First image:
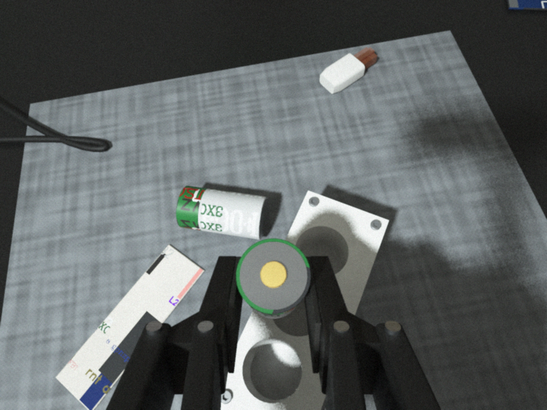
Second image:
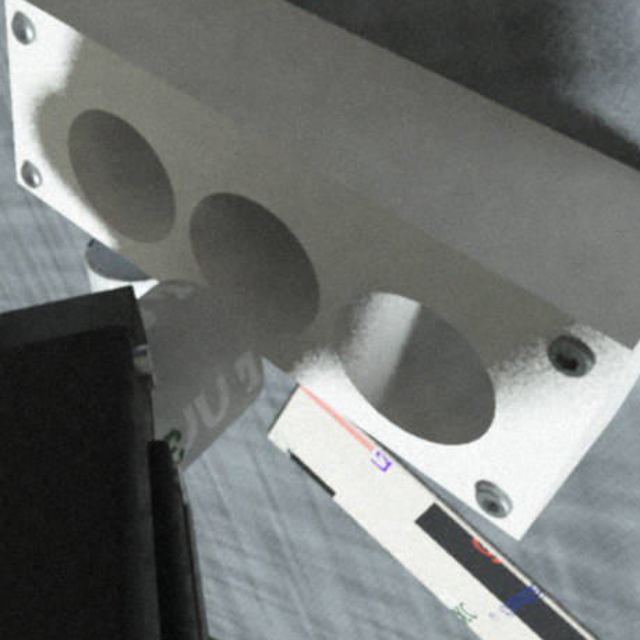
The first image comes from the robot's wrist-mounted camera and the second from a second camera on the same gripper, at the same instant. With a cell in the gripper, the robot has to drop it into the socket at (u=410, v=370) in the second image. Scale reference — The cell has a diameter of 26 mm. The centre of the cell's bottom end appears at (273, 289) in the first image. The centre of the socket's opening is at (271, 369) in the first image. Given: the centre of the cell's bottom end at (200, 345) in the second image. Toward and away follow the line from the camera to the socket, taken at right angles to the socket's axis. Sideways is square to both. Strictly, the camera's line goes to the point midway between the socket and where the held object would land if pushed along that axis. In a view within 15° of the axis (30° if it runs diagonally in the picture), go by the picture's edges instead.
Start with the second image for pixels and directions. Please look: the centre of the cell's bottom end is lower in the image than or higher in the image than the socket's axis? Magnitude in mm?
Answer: Higher, 25.0 mm
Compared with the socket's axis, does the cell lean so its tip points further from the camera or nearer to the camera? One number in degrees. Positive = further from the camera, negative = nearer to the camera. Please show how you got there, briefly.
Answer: If it were straight, the cell would be seen about 59° from end-on
It's seen about 52° from end-on
Its rear end leans 59 - 52 = 7° nearer to the camera, so its tip points further from the camera
Answer: 7
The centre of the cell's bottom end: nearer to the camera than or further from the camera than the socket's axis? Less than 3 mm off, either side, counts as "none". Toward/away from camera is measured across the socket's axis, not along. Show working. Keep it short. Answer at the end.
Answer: Tip at (200, 345), socket at (410, 370)
Gap along the axis ≈ 10.3 mm
Pushed straight in, it lands at (239, 313)
Its miss has a component of 84.6 px further from the camera
Scale that way ≈ 3.63 px/mm
Offset = 84.6 / 3.63 = 23.3 mm
Answer: Further
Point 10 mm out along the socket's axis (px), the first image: (270, 368)
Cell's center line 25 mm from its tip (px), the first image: (273, 283)
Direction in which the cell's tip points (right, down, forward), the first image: [0.00, 0.32, 0.95]
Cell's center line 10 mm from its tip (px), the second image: (165, 376)
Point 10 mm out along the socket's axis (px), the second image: (372, 408)
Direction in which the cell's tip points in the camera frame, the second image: [0.65, -0.44, 0.61]
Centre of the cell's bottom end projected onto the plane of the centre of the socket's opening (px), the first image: (274, 294)
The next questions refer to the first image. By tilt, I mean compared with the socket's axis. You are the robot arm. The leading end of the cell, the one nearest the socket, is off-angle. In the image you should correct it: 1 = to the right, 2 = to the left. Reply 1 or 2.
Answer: 1
